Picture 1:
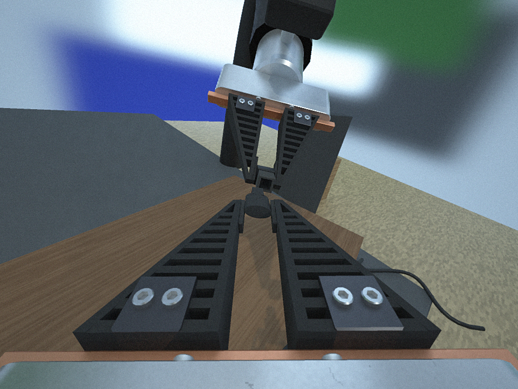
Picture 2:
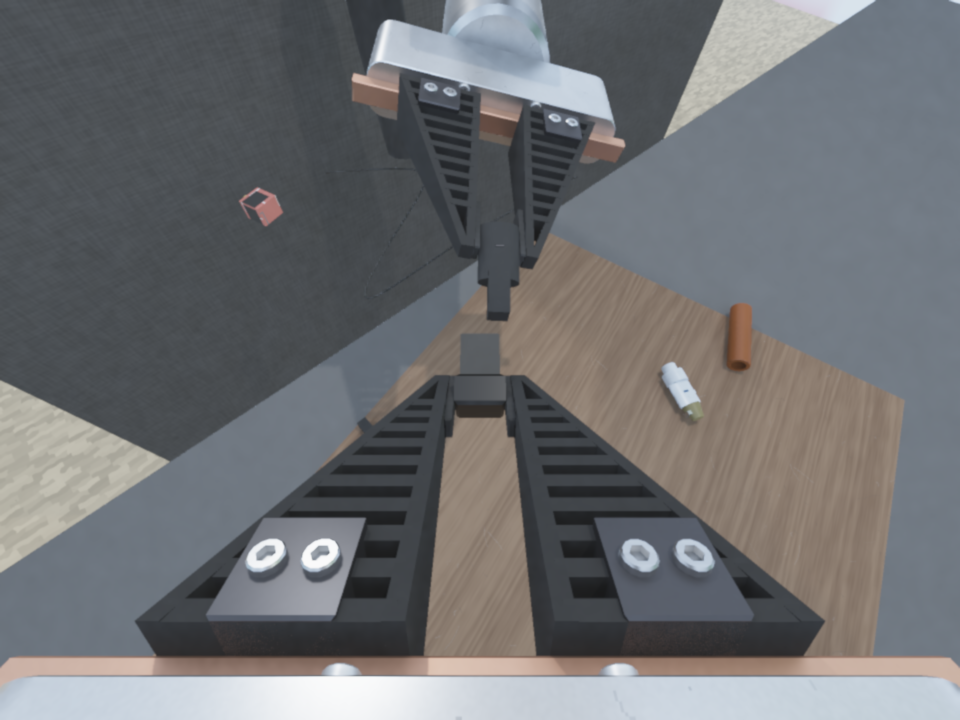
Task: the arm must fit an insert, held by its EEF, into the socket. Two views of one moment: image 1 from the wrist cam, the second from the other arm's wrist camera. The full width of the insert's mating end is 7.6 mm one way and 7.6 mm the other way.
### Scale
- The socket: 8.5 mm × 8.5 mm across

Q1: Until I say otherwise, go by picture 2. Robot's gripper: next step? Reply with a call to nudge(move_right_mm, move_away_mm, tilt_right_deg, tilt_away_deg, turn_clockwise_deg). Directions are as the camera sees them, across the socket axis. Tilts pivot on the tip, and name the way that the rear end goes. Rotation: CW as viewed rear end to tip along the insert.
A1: nudge(-6.3, -3.4, -1, 5, 3)
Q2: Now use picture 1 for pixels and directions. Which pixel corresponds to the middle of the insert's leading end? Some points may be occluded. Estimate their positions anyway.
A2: (256, 192)
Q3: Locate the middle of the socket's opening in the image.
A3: (265, 184)
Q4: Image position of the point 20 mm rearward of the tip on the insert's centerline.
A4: (257, 201)
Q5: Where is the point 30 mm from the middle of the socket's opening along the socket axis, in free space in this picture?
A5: (268, 201)
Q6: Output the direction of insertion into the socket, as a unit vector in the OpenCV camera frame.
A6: [-0.03, -0.39, 0.92]
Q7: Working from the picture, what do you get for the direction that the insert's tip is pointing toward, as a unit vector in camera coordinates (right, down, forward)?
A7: [-0.03, -0.30, 0.95]
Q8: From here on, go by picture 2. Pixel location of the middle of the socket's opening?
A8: (480, 341)
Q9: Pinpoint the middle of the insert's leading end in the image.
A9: (498, 316)
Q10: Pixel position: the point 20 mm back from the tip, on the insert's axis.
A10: (498, 266)
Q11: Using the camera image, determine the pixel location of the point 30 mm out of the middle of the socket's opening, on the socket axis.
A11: (480, 268)
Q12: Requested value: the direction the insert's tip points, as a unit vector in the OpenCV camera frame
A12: [-0.02, 0.94, -0.33]
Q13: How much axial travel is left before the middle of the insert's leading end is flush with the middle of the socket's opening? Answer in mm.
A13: 11.6 mm
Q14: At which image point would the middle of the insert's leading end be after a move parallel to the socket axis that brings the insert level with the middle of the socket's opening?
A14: (498, 346)
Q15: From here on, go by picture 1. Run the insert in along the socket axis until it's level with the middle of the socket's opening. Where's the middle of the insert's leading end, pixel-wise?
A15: (256, 186)
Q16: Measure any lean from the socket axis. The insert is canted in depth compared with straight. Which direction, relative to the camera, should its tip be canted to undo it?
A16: Toward the camera
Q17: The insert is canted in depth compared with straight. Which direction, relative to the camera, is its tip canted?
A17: Away from the camera
